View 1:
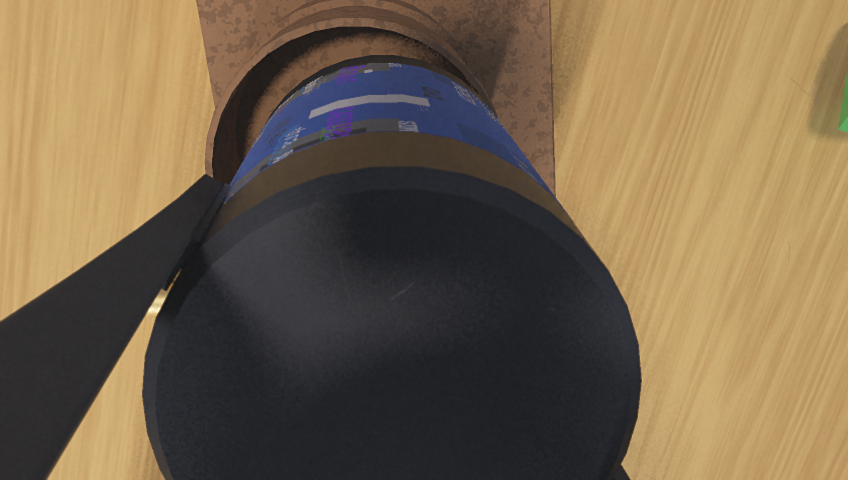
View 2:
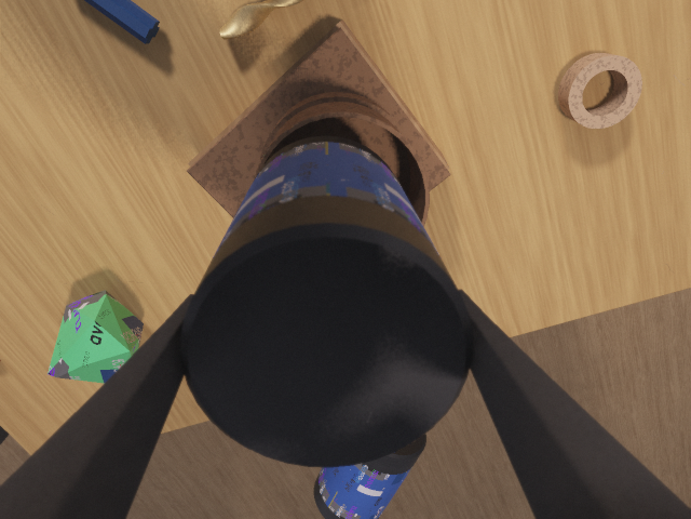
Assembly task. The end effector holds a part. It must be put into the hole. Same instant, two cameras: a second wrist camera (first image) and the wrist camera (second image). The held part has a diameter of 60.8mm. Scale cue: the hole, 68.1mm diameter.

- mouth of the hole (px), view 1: (357, 173)
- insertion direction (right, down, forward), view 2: [-0.04, -0.41, 0.91]
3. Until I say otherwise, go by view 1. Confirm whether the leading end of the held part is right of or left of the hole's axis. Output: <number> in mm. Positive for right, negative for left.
6.1
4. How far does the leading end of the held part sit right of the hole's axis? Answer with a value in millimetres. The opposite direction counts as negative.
6.1
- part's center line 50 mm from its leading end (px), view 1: (388, 266)
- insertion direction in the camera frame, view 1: [-0.06, -0.34, 0.94]
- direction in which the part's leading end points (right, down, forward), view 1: [-0.06, -0.34, 0.94]
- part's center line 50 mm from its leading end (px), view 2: (327, 267)
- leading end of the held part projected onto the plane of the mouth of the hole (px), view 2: (326, 209)
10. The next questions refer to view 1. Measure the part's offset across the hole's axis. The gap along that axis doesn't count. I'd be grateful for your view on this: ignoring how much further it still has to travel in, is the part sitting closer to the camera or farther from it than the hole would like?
farther
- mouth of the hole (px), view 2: (341, 204)
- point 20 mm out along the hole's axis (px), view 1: (356, 198)
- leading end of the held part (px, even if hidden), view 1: (383, 186)
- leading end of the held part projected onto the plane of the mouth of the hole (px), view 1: (383, 180)
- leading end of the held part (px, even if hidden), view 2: (326, 213)
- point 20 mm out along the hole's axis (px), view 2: (343, 221)
